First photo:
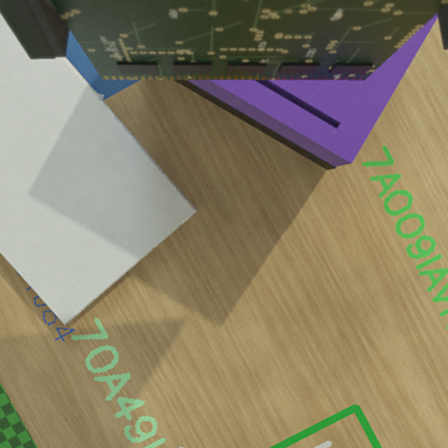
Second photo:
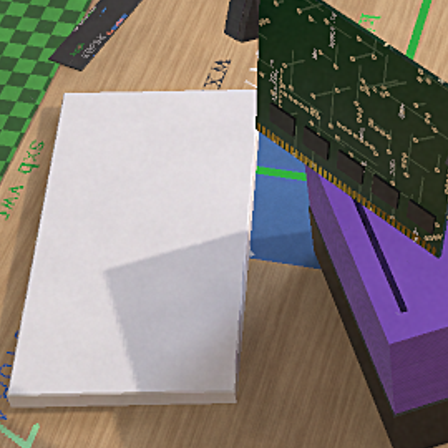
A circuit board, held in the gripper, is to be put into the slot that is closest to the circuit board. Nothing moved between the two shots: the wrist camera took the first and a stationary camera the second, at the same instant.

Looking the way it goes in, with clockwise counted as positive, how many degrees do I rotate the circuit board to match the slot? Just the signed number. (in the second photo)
+31
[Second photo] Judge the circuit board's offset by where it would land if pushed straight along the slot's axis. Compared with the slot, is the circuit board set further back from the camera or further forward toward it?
Further forward
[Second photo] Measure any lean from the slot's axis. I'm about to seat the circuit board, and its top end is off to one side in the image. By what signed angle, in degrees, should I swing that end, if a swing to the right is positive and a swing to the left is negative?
-7°
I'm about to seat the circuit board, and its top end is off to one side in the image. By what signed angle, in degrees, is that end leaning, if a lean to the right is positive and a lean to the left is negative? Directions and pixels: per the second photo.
7°
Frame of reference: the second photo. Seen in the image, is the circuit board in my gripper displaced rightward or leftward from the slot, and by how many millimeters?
Leftward, 5.4 mm
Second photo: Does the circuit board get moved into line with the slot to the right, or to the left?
right
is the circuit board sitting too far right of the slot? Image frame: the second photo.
no
